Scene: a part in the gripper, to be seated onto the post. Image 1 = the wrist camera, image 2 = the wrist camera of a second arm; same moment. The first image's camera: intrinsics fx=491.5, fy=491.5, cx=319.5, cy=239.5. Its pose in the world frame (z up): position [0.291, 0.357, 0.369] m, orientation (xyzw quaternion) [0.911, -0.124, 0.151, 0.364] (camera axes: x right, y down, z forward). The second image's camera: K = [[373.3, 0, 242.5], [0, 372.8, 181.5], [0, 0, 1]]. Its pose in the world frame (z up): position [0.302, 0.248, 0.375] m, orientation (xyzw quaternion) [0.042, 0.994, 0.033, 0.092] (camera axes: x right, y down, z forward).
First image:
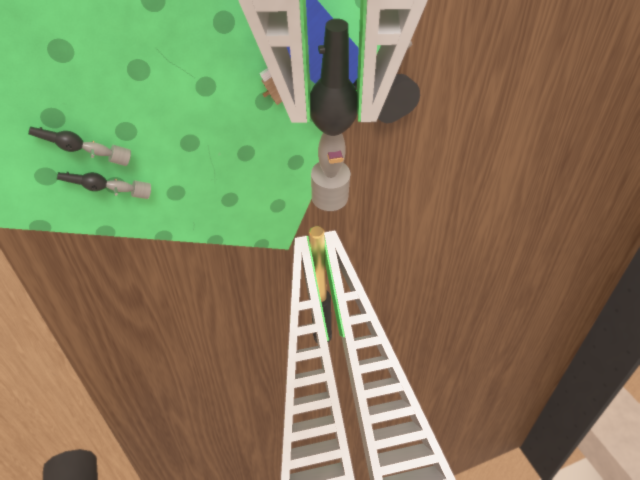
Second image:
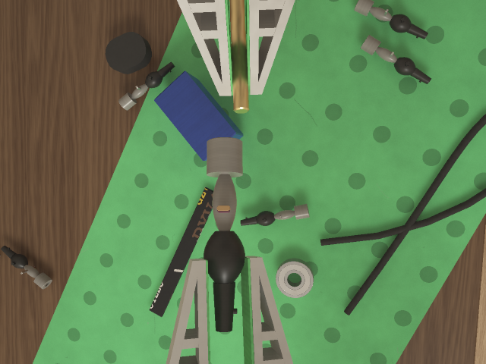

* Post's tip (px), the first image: [316, 231]
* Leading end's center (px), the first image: [329, 196]
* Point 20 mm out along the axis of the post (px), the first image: [314, 197]
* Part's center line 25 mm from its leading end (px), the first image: [331, 148]
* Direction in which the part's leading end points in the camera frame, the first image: [-0.01, 0.56, 0.83]
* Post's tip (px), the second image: [241, 111]
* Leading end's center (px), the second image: [224, 141]
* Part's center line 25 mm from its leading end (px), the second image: [224, 207]
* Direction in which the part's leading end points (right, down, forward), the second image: [0.00, -0.99, 0.15]
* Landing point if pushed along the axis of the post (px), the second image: [224, 118]
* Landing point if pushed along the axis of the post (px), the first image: [330, 211]
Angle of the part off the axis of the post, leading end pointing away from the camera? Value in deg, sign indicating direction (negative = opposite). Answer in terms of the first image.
0
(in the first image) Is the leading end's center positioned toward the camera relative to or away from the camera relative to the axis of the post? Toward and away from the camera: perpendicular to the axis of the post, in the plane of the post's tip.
Away
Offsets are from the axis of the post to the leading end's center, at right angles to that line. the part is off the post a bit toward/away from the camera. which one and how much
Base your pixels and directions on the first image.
away, 9 mm
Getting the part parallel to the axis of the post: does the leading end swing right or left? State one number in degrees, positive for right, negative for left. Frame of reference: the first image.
+2
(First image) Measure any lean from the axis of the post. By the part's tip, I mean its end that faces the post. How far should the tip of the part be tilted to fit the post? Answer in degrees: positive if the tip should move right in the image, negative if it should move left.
+2°
